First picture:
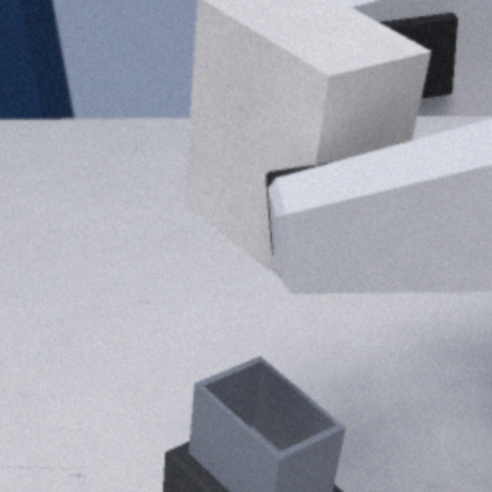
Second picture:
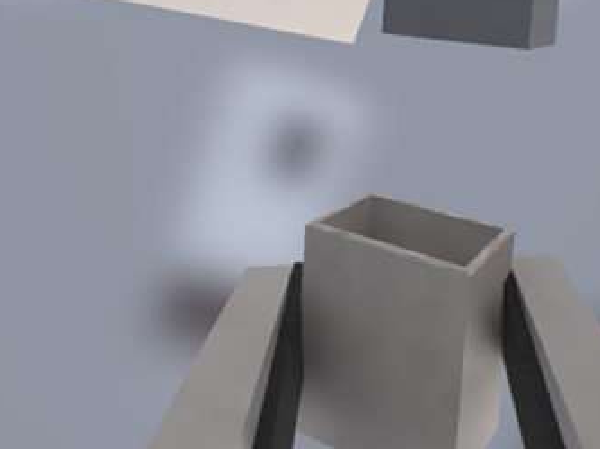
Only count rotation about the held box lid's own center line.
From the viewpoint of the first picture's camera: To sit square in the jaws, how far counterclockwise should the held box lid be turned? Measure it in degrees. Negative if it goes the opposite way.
-29
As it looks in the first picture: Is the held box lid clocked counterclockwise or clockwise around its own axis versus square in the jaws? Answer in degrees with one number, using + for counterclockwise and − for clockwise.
29
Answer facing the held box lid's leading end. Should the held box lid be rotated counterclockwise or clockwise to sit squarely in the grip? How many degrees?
Counterclockwise, 29°
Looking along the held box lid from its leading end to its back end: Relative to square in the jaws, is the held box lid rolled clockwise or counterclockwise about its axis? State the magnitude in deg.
Clockwise, 29°
